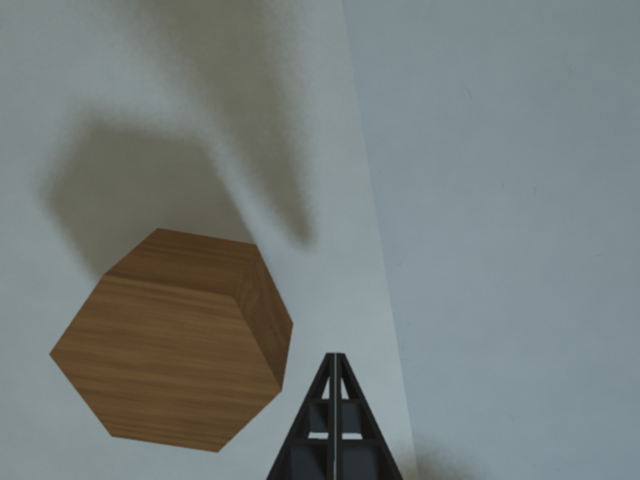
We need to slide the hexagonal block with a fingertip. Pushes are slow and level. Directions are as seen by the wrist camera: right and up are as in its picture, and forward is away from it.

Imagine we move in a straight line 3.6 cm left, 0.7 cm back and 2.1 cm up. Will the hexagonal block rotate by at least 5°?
Yes
